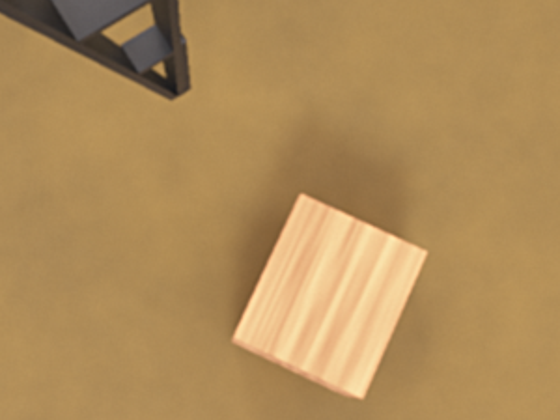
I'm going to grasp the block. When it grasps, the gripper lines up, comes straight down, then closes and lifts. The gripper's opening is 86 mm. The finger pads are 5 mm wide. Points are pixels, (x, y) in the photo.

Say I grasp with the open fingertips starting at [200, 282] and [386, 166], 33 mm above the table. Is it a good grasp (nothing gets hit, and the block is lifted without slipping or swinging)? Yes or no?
No
